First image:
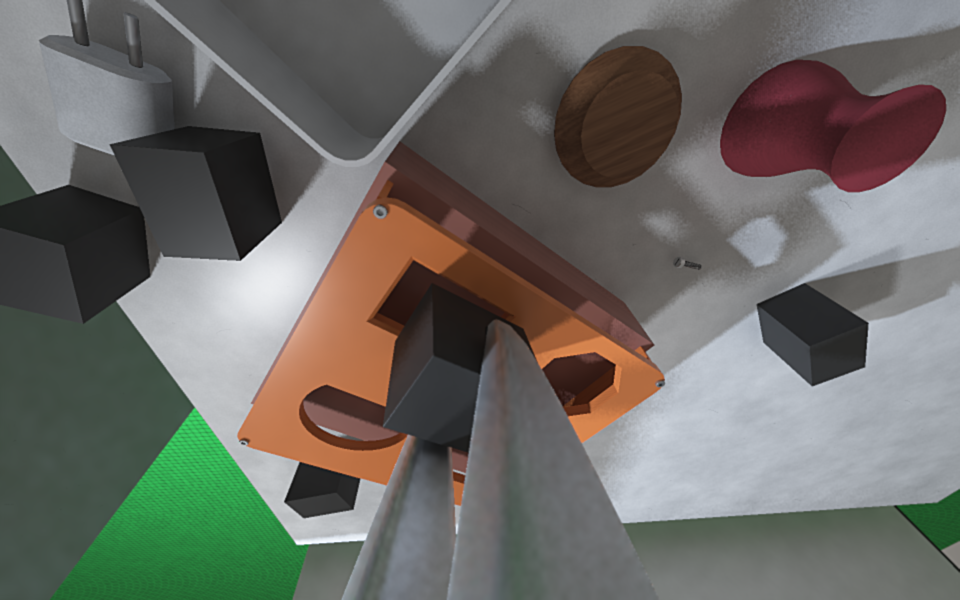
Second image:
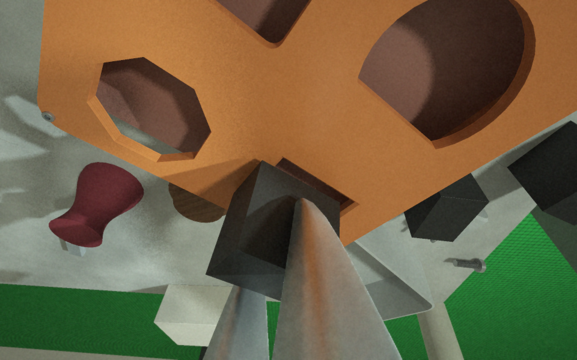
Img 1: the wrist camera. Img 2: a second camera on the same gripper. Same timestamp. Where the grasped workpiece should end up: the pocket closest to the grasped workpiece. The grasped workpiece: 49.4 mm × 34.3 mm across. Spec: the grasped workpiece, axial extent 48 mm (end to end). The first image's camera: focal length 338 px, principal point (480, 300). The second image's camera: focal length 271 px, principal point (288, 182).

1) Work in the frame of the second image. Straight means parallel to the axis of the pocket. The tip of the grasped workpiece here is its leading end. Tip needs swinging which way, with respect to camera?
Away from the camera.
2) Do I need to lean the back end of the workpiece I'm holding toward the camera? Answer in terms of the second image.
Yes.
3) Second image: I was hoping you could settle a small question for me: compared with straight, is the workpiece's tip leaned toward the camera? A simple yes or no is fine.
Yes
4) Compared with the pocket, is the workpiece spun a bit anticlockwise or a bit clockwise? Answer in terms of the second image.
anticlockwise
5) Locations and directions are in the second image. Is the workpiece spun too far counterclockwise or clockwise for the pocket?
Counterclockwise
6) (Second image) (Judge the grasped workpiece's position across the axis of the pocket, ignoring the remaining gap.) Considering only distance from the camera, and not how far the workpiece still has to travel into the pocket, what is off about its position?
It is too close to the camera
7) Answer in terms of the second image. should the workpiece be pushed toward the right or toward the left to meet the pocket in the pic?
toward the right
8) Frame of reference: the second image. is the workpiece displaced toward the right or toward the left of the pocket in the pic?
toward the left
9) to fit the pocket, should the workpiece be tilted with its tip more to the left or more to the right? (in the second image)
left
